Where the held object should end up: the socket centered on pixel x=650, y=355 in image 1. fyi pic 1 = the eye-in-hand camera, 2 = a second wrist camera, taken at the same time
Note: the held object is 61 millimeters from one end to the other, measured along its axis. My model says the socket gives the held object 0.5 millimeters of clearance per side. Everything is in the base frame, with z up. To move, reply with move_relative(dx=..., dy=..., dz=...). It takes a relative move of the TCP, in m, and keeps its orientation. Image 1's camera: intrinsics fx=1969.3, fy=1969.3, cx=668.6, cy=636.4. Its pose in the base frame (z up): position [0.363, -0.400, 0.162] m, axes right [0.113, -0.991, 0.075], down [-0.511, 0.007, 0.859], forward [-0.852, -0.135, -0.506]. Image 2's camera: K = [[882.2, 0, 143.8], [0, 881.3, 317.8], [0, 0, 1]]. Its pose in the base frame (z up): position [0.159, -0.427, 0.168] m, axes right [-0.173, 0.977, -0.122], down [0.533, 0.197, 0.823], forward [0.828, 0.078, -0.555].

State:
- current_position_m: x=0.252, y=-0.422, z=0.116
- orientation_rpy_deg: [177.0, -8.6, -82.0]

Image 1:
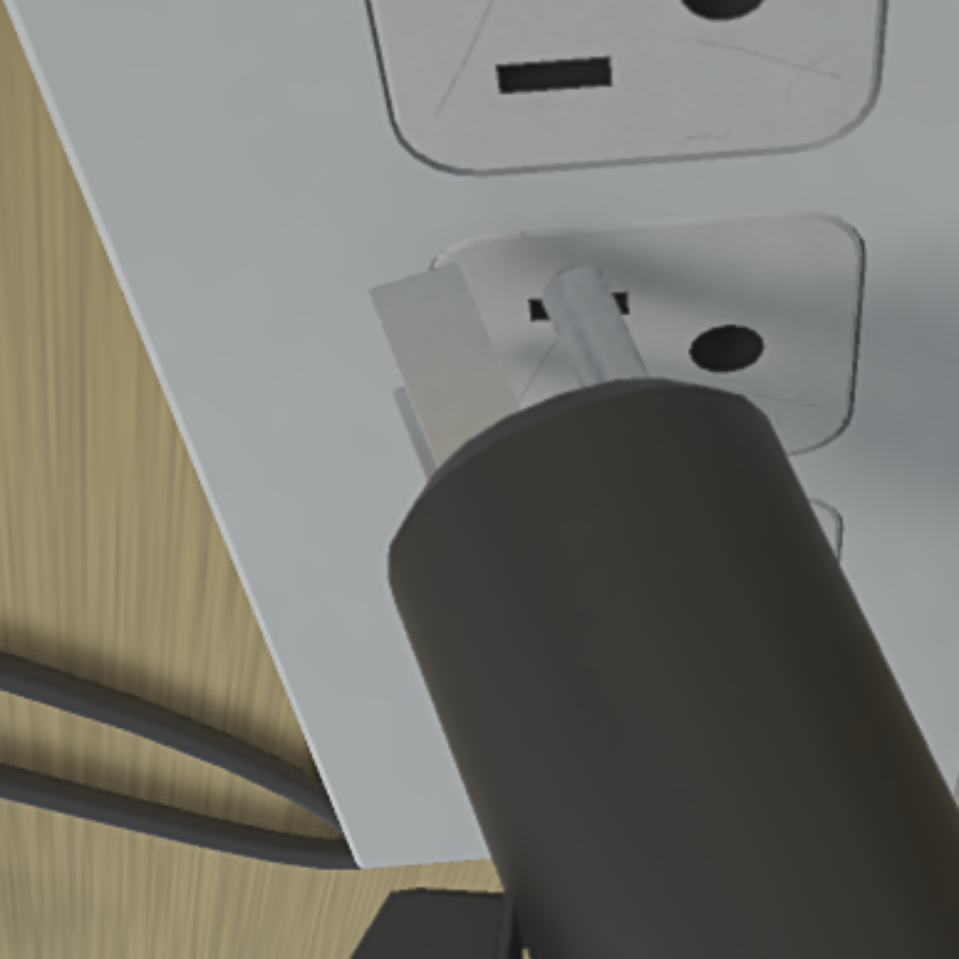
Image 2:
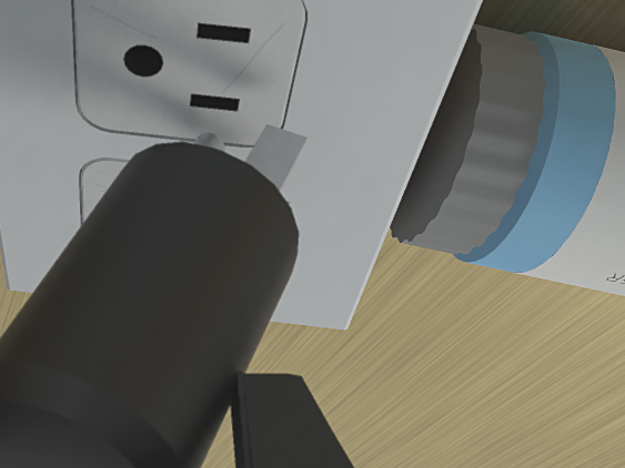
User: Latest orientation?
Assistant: [177.0, -8.6, -82.0]

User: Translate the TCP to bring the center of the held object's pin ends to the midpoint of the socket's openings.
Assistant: move_relative(dx=-0.010, dy=-0.013, dz=-0.004)

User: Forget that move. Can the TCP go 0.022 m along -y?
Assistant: move_relative(dx=0.000, dy=-0.022, dz=0.000)
